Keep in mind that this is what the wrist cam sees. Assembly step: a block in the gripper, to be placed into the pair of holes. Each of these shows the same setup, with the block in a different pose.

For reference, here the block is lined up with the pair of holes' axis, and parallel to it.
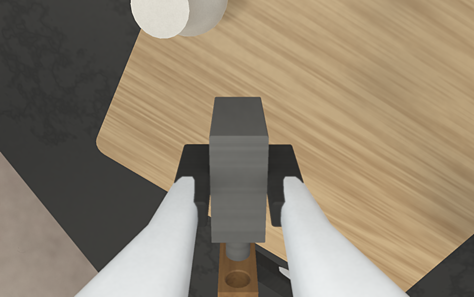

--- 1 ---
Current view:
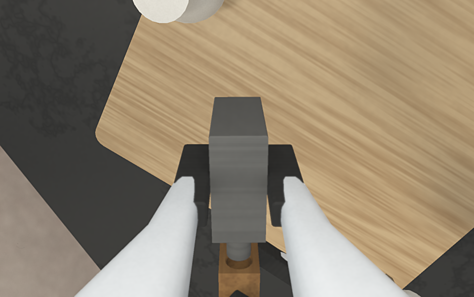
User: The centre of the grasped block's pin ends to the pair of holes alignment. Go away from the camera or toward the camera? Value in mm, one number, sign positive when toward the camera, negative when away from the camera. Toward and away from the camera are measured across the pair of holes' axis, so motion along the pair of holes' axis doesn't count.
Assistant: 0.2
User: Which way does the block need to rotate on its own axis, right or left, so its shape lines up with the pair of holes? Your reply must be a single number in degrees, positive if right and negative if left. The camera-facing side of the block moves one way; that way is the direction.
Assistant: 0
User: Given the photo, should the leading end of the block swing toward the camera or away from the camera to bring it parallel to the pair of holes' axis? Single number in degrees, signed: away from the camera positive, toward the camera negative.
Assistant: 0
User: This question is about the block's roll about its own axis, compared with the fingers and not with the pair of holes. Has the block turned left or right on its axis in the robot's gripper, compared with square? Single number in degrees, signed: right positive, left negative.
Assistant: 0
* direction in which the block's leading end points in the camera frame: [0.01, 0.92, 0.40]

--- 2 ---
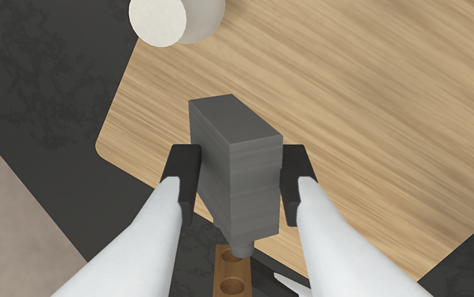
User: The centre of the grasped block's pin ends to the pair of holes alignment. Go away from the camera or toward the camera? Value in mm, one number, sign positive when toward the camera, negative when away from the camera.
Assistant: -0.1
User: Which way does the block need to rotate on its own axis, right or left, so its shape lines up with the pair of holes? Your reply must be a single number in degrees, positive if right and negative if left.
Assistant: -22
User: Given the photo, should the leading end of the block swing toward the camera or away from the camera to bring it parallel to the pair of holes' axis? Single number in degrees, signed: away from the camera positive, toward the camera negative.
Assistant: -3
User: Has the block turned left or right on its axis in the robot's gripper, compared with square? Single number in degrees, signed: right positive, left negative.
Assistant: 22
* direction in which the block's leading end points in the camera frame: [0.01, 0.89, 0.45]

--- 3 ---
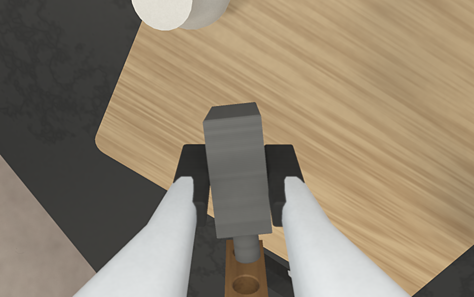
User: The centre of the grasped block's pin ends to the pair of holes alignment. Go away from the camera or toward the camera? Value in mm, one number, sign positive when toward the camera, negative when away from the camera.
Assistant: 2.8
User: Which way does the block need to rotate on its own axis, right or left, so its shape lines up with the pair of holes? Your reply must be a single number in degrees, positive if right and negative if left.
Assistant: 0
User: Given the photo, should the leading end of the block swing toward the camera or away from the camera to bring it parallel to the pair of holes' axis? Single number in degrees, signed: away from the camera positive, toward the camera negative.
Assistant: 12
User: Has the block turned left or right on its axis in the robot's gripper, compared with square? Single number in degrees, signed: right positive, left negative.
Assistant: -1
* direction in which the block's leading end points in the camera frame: [0.11, 0.97, 0.20]

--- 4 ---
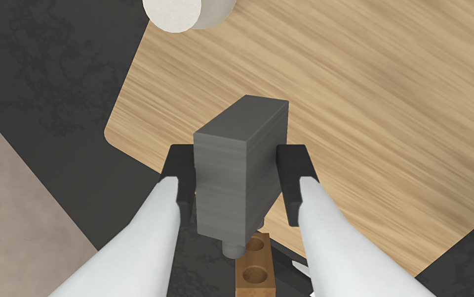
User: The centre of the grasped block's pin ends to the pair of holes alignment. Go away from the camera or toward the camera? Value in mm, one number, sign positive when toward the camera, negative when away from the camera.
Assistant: -2.1
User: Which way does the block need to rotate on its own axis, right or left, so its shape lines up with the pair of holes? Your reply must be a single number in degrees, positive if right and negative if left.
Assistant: 24
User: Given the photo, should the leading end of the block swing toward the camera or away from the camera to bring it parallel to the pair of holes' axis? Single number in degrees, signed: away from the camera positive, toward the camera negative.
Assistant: 0
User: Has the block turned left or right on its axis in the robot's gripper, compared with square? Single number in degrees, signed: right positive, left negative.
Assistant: -24
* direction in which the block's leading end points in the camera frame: [0.00, 0.90, 0.43]

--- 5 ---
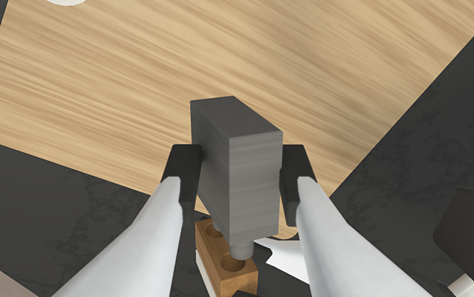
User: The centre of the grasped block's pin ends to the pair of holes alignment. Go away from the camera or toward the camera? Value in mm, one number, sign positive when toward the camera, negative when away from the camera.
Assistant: -1.9
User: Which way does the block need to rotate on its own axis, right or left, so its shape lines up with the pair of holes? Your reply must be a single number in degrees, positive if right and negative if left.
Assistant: -1
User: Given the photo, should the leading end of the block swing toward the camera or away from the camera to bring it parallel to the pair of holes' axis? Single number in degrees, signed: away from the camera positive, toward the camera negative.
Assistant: 8
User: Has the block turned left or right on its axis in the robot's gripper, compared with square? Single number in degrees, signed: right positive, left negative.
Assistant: 22
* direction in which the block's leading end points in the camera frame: [0.00, 0.92, 0.40]

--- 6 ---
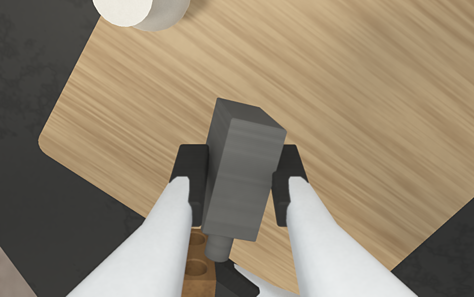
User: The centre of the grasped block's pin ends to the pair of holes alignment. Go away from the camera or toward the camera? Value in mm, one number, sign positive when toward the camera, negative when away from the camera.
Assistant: 0.3
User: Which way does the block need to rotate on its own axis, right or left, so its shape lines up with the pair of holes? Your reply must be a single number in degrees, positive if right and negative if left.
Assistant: -2
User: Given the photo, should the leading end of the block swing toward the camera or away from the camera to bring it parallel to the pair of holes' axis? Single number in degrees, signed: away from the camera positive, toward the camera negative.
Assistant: 6
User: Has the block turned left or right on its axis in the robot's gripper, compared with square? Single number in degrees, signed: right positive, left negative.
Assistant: 8
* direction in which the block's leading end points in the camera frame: [-0.25, 0.94, 0.22]

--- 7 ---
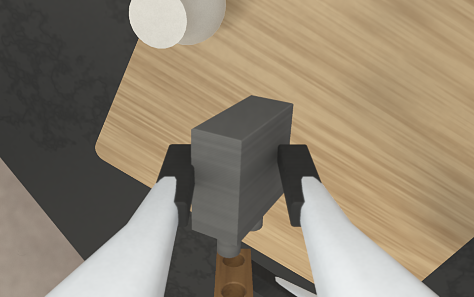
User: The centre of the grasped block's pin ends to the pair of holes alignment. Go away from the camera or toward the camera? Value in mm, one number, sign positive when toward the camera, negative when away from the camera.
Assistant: 1.0
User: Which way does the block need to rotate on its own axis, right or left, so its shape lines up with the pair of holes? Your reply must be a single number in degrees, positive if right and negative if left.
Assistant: 29
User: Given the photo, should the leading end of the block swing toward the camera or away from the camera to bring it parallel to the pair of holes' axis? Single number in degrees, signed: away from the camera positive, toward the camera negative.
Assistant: -2
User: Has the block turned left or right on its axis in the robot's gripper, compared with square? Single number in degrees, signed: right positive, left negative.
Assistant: -29
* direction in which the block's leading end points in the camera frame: [-0.04, 0.91, 0.42]
